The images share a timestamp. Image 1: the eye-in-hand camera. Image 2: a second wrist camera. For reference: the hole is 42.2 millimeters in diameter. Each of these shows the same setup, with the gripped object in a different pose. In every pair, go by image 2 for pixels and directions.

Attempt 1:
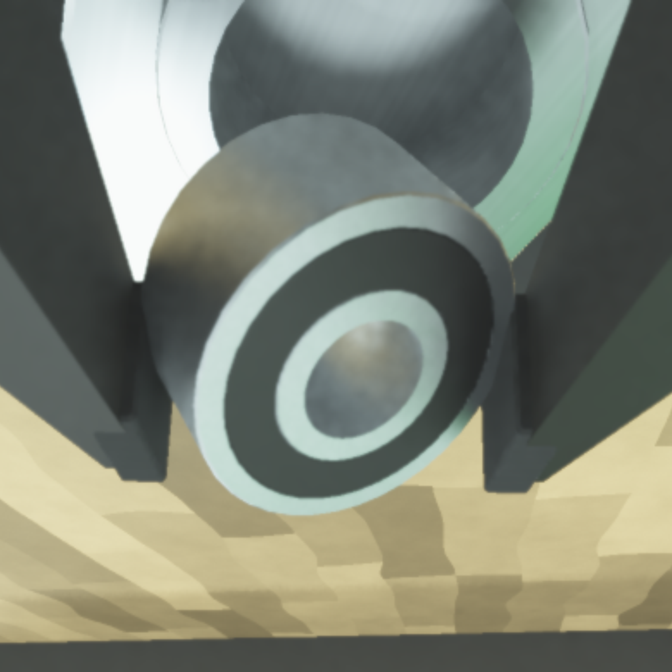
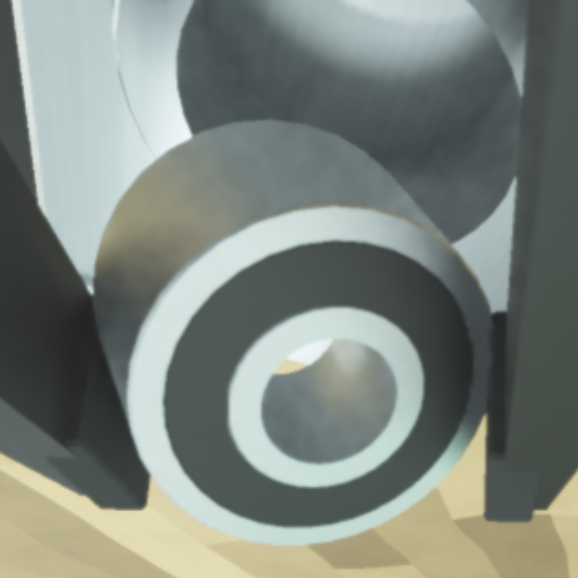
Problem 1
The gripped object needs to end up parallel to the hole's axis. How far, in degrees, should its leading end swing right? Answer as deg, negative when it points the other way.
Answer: 21
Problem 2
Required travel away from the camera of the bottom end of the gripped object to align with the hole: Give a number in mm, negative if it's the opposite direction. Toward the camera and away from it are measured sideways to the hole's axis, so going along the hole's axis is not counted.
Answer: -7
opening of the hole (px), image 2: (356, 133)
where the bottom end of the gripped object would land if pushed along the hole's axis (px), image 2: (294, 162)

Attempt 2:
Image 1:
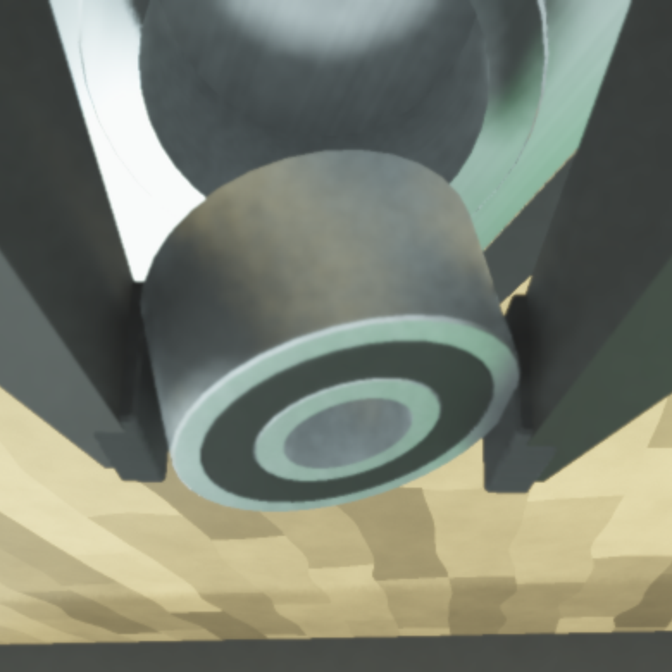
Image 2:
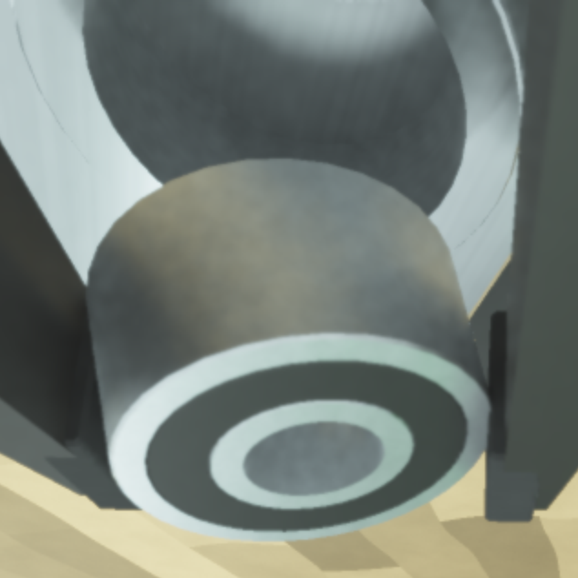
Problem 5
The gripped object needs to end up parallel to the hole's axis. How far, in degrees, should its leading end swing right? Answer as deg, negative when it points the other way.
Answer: 14
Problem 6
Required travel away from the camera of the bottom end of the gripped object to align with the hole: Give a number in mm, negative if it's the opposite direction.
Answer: -6
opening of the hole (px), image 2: (286, 116)
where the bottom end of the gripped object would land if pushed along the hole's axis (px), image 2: (298, 164)

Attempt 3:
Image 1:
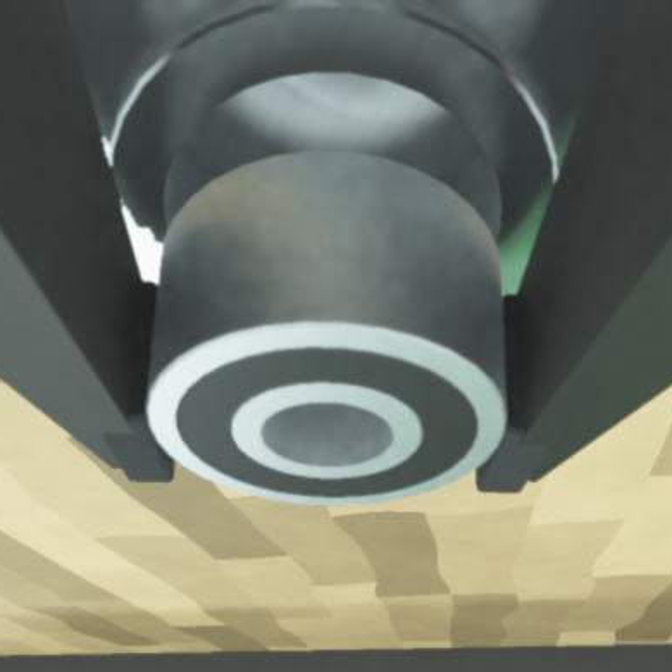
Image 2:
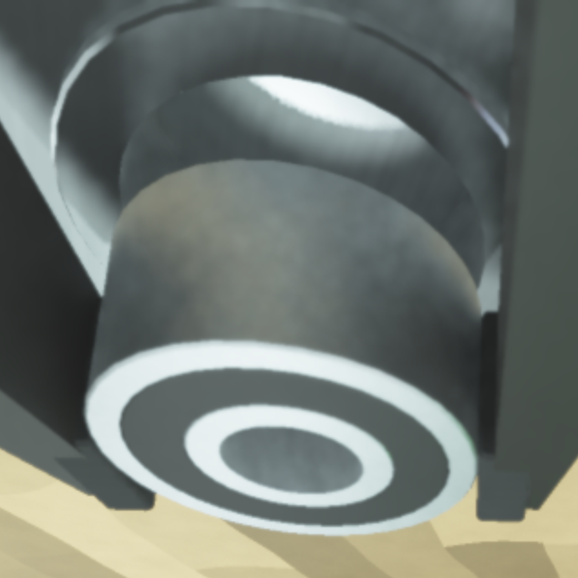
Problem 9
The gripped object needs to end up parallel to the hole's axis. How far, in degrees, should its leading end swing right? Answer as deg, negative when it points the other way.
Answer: 0
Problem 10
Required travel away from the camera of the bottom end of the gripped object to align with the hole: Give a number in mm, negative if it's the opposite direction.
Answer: 0
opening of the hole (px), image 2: (311, 248)
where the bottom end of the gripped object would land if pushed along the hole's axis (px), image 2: (311, 249)

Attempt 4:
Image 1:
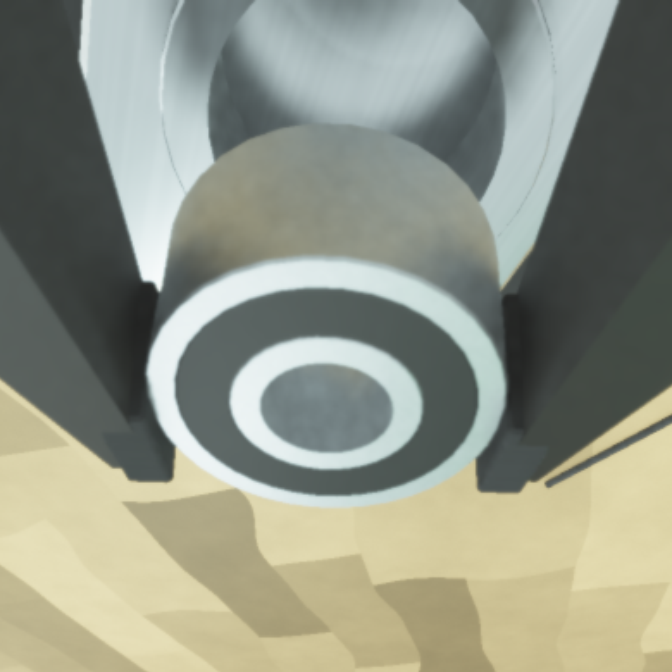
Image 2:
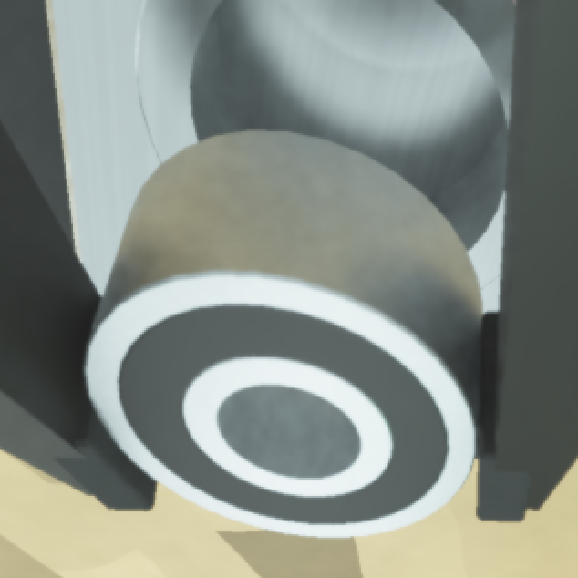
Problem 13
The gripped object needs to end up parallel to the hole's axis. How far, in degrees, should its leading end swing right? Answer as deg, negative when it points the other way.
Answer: 0
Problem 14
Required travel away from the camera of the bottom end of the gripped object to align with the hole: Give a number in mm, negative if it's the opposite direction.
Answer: -1
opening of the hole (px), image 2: (354, 152)
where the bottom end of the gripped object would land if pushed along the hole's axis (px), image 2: (338, 156)
